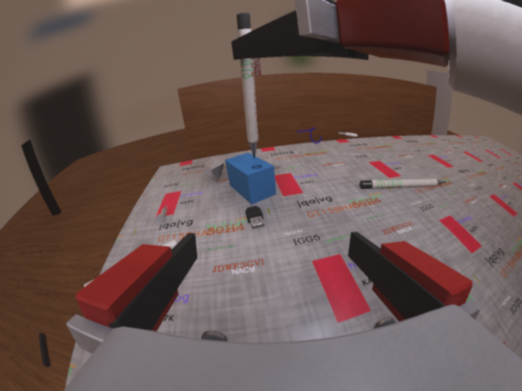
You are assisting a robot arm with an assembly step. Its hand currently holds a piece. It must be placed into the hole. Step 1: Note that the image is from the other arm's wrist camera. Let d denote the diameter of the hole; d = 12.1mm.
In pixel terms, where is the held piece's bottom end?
[254, 158]
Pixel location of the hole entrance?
[256, 166]
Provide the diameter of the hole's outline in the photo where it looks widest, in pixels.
11
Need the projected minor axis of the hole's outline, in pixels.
4
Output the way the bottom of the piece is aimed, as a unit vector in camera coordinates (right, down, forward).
[0.05, 0.73, 0.69]
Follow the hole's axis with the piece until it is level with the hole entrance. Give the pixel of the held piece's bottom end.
[255, 167]
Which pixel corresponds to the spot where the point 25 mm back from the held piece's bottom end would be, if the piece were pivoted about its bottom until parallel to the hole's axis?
[251, 136]
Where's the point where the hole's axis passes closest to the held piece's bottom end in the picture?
[255, 157]
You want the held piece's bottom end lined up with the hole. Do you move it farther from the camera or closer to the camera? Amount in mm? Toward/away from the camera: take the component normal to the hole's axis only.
Can't tell exactly from this view: probably between 5.0 mm closer and 7.0 mm farther. A closer look or another angle would help.
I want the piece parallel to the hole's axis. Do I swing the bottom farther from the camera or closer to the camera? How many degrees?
11.4 degrees closer
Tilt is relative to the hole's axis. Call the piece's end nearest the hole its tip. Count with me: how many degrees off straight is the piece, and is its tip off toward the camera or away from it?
11.4 degrees, away from the camera.
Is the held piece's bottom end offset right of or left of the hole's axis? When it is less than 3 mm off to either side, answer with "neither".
neither
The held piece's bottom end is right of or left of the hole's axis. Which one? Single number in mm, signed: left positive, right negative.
1.5
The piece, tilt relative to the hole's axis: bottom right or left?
Left
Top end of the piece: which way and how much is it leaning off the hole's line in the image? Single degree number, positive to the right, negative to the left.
1.9°
